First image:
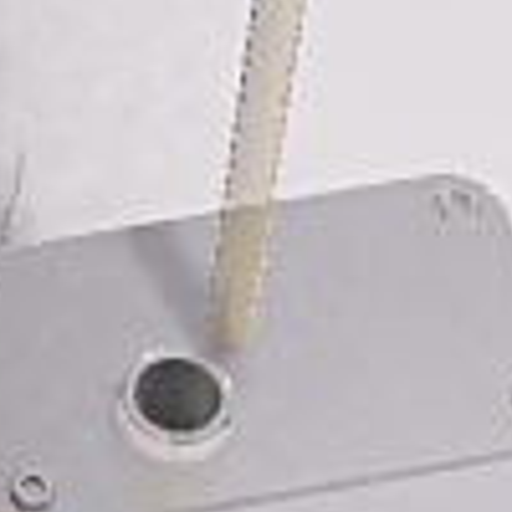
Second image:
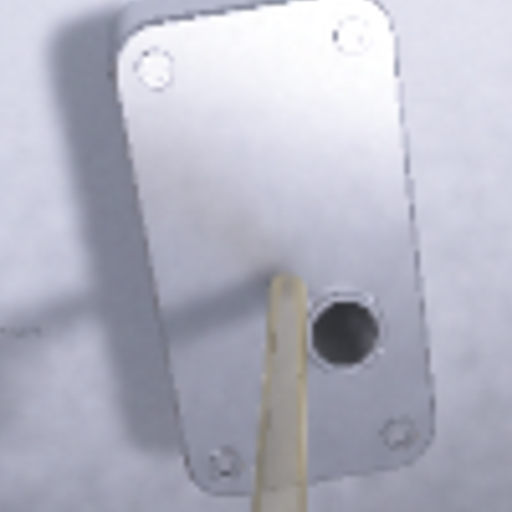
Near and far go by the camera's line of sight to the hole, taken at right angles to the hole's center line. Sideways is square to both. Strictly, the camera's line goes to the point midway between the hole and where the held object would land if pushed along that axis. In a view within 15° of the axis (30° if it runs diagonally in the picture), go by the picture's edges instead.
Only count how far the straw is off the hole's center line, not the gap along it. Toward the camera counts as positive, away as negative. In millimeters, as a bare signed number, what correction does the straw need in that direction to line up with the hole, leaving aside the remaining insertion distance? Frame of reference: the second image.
-8.8
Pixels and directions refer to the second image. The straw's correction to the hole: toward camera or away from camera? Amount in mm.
Away from camera, 8.8 mm.
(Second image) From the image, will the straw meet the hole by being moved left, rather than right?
No
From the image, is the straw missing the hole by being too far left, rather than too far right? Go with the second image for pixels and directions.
Yes
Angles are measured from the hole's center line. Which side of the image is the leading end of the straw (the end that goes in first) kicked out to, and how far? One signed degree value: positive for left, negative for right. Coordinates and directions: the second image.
-7°
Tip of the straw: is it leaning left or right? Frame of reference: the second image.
Right.
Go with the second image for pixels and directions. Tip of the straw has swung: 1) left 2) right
2
